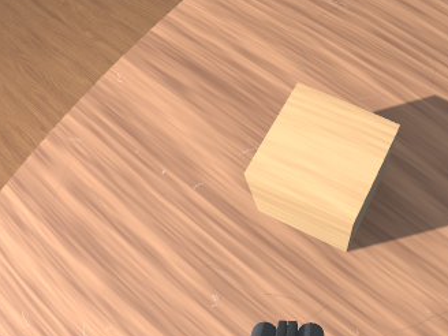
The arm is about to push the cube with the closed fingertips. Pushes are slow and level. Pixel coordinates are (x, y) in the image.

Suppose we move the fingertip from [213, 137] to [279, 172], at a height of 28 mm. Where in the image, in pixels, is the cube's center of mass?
[323, 171]

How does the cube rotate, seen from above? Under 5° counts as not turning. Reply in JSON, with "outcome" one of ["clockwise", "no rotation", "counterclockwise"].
{"outcome": "counterclockwise"}
